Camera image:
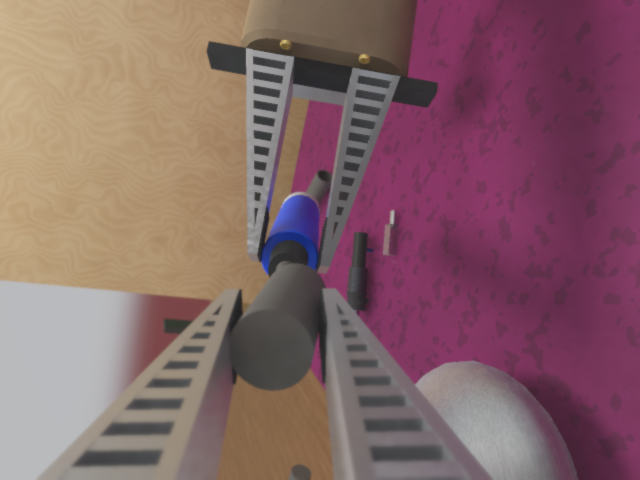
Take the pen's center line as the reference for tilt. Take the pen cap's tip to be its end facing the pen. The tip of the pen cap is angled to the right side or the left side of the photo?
It is angled to the right side.

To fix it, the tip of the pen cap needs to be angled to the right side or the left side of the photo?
It needs to be angled to the left side.

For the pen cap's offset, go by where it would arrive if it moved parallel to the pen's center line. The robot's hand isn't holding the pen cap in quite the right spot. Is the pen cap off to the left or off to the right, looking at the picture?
It's off to the right.

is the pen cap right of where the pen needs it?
yes

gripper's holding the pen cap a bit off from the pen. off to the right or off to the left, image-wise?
to the right

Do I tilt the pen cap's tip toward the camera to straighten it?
Yes.

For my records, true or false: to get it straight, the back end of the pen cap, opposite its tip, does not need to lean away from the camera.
False
